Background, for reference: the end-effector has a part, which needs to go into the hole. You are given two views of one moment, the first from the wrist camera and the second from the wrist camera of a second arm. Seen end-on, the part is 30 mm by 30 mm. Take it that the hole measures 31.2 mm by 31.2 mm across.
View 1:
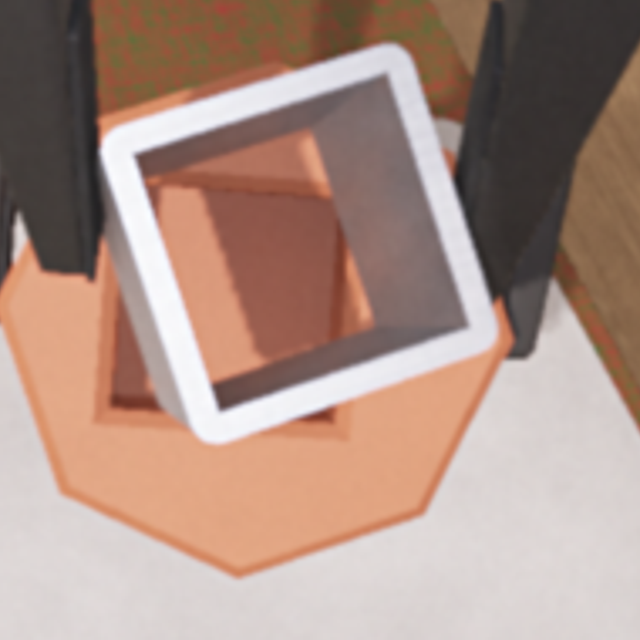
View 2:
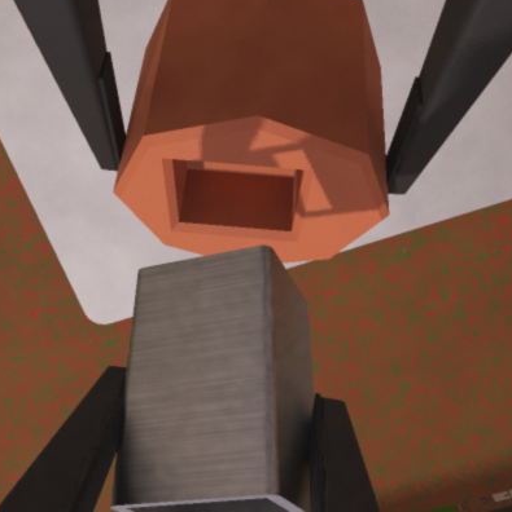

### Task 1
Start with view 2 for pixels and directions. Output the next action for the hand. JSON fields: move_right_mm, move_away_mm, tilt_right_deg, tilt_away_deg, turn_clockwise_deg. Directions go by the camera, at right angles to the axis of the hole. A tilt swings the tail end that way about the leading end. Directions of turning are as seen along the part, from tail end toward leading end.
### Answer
{"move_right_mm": 0.2, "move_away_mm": 6.8, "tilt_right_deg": -4, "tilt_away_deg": 4, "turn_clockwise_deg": 22}
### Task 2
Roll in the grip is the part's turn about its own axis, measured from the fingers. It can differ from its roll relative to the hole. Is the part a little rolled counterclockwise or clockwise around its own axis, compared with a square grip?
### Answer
Counterclockwise
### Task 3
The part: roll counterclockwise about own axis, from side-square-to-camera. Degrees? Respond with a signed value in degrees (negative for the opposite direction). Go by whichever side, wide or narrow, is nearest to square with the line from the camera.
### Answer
+22
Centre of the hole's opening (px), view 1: x=231, y=304
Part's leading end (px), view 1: x=243, y=260
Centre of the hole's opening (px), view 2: x=236, y=203
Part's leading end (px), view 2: x=226, y=289
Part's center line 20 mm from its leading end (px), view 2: x=224, y=377
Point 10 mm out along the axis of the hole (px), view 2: x=232, y=238
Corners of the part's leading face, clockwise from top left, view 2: x=134, y=269, x=269, y=243, x=310, y=307, x=192, y=325
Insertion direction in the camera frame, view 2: [0.08, -0.84, 0.54]
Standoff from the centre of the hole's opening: 26.3 mm
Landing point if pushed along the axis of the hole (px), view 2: x=236, y=189
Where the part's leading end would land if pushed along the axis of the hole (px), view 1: x=235, y=254
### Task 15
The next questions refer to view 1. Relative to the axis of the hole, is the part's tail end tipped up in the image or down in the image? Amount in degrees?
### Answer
4° up
